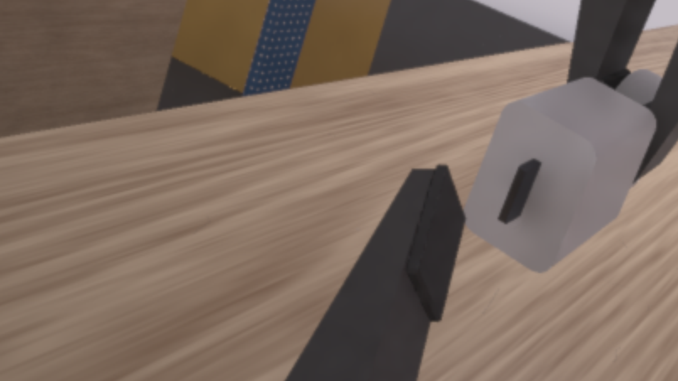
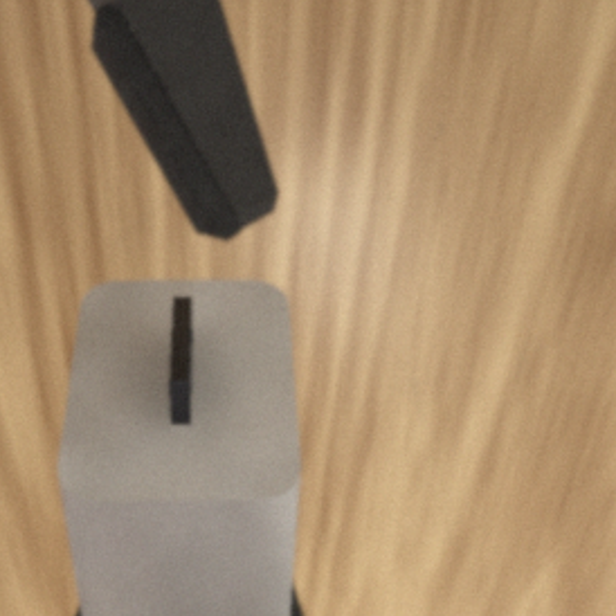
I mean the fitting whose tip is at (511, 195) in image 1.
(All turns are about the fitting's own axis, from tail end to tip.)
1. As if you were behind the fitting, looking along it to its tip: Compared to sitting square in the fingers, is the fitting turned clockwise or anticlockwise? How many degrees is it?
0°
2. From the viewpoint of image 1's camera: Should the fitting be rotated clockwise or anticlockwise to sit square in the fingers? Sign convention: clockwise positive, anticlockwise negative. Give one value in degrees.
0
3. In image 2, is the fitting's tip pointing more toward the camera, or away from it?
toward
